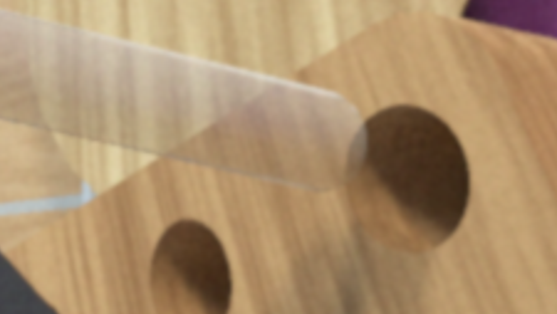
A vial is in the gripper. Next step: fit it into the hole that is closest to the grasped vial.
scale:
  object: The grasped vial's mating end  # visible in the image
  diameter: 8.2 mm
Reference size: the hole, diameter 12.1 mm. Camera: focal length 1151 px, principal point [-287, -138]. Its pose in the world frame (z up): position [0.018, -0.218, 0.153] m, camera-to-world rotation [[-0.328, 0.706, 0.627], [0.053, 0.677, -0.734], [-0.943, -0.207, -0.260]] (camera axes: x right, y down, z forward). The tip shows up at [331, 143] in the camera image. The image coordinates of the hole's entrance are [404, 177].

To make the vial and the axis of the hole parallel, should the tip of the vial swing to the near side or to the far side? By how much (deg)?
4° to the far side
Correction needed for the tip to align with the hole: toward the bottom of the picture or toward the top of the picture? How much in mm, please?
1.7 mm down
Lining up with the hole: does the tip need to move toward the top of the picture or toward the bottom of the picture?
Down
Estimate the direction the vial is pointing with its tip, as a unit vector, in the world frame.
[-0.01, 0.08, -1.00]
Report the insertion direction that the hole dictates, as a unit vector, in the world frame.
[0.00, 0.00, -1.00]
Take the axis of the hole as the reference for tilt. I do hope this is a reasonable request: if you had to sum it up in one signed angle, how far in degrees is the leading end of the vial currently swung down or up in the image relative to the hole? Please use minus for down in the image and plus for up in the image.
-3°
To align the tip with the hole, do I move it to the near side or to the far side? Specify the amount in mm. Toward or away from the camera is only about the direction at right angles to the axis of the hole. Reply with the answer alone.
0.4 mm to the near side
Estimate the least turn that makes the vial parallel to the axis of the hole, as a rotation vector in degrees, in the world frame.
[-4, -1, 0]
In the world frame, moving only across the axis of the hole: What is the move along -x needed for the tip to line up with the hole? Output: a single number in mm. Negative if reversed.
-0.8
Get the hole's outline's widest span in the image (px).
150
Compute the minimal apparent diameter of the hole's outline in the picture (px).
124
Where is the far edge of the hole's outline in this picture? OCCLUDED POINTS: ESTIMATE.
[345, 166]
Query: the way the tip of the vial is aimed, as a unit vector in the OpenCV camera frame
[0.95, 0.25, 0.19]
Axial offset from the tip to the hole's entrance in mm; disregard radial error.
7.3 mm
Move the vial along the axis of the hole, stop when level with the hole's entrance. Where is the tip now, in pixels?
[401, 156]
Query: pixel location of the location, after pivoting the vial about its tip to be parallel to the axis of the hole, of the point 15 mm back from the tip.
[177, 115]
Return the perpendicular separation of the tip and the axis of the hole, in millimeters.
1.8
